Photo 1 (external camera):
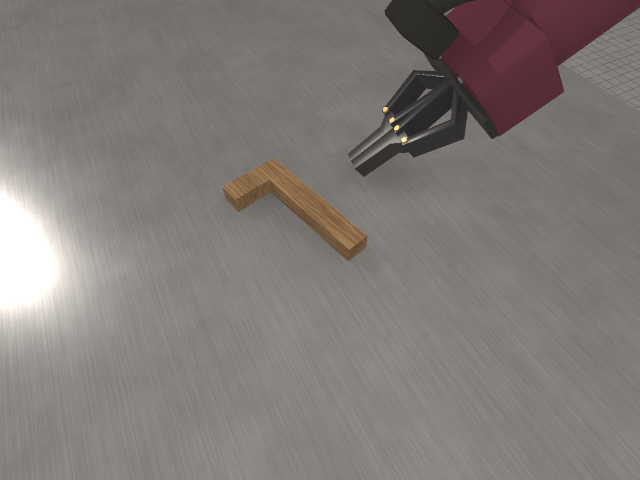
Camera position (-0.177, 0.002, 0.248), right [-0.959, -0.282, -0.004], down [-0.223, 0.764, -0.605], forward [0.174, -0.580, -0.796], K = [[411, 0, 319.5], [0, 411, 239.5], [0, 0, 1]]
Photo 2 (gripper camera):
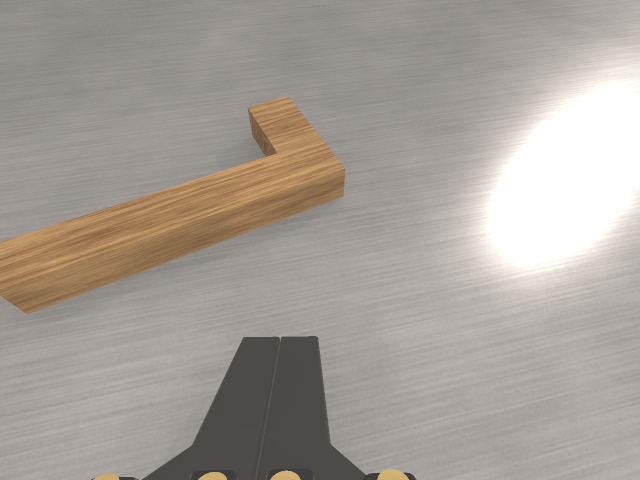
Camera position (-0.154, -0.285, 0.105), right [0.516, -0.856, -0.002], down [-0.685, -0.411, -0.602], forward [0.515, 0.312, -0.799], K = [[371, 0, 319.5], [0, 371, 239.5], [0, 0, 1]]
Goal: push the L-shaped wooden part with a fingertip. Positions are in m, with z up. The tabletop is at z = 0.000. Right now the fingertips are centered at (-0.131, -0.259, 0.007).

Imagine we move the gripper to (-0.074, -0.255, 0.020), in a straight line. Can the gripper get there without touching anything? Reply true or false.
true
